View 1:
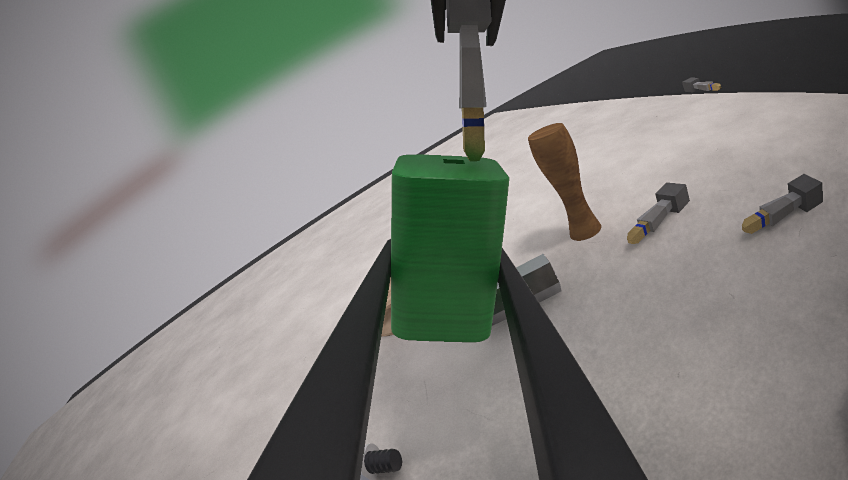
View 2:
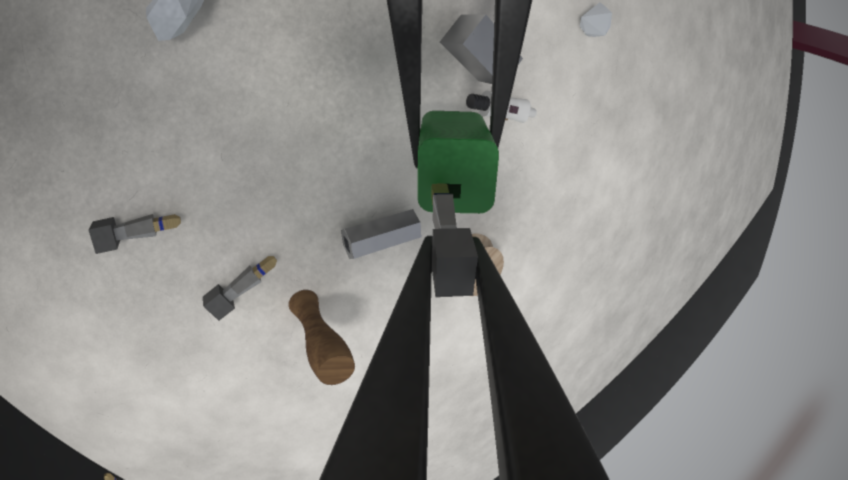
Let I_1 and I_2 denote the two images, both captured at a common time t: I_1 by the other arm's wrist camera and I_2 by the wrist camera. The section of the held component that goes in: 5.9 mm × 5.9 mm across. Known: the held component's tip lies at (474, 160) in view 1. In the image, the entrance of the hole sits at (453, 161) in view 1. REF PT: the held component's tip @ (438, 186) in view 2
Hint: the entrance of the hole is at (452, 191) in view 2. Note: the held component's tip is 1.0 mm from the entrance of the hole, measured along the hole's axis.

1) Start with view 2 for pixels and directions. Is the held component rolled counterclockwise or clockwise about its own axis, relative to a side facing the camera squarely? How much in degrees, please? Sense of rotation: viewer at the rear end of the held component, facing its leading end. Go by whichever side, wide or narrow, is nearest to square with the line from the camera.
11° clockwise
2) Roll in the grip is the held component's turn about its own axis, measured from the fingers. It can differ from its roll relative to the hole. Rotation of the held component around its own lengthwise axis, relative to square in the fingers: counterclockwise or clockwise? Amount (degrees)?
0°
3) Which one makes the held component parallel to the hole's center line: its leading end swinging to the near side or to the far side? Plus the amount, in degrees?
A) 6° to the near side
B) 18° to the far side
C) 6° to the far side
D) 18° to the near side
C
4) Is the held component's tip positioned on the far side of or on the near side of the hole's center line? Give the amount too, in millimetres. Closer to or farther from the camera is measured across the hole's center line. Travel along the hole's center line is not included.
3 mm to the near side
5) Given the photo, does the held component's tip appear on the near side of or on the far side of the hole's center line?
near side
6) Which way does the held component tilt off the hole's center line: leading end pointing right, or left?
left
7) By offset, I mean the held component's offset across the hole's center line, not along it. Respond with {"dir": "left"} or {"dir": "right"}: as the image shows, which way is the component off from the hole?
{"dir": "left"}
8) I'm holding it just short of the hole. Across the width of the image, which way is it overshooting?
To the left.
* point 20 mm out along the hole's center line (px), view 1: (457, 95)
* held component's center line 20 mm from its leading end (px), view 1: (471, 93)
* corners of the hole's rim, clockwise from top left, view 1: (443, 159), (463, 160), (465, 164), (443, 163)
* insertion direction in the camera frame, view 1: [-0.04, 0.92, 0.38]
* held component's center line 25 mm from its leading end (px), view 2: (445, 221)
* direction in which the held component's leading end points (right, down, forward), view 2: [-0.06, -0.59, 0.81]
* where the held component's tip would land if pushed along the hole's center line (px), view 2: (438, 185)
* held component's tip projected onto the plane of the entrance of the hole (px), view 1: (474, 163)
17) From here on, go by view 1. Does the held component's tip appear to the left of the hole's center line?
no
